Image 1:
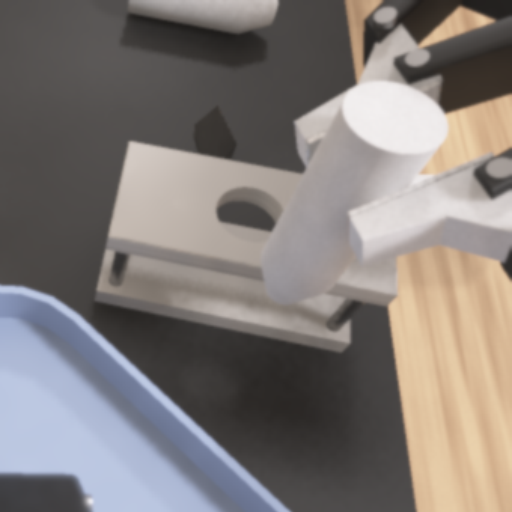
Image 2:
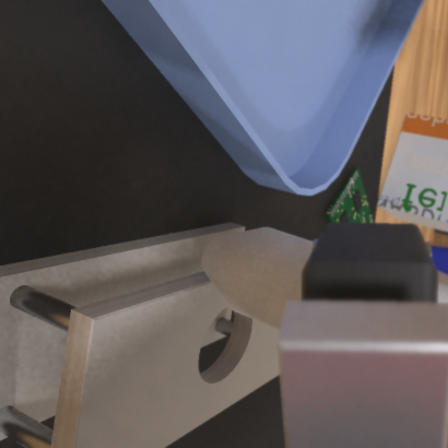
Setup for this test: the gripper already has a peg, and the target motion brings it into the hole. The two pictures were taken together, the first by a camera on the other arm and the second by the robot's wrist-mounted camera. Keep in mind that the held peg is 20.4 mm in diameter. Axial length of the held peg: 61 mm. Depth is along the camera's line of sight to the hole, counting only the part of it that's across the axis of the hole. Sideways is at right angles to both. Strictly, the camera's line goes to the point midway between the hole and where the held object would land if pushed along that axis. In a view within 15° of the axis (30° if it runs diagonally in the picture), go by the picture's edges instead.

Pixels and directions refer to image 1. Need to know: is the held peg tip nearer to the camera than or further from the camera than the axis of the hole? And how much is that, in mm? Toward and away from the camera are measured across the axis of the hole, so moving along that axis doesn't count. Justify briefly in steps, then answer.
Image 1: tip at (282, 291), hole at (250, 214)
Image 2: tip at (214, 254), hole at (226, 342)
Let g be the gap along the axis, d the offset away from image 1's camera, and s the offset to the right in image 1
s ≈ 18.9 mm
In image 1 it looks -15.6 mm out along the axis: 0.68 g + 0.73 d - 0.05 s = -15.6
In image 2 it looks -17.0 mm across the axis (down is positive): 0.99 d + 0.17 s = -17.0
Solving: g = 0.4 mm, d = -20.4 mm
Answer: Nearer, 20.4 mm
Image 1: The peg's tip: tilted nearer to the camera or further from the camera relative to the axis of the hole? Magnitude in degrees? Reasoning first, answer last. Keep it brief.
If it were straight, the peg would be seen about 39° from end-on
It's seen about 40° from end-on
Its back end leans 40 - 39 = 1° further from the camera, so its tip points nearer to the camera
Answer: Nearer, 1°
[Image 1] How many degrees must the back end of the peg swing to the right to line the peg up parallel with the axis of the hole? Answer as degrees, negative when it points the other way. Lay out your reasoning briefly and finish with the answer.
Tip at (282, 291)
50 mm back along its center line: (367, 158)
If it were straight, that would be at (370, 164)
The difference has a component of 5.0 px to the left
At about 4.91 px/mm, that's 5.0 / 4.91 = 1.0 mm
Its back end leans asin(1.0 / 50) = 1° that way, so its tip points to the right
Answer: 1
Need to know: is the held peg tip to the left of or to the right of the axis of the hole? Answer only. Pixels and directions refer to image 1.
Right
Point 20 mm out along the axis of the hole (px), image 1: (274, 166)
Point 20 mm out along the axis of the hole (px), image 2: (289, 367)
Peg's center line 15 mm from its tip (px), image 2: (264, 272)
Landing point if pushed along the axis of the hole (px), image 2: (213, 254)
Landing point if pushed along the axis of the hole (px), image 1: (282, 291)
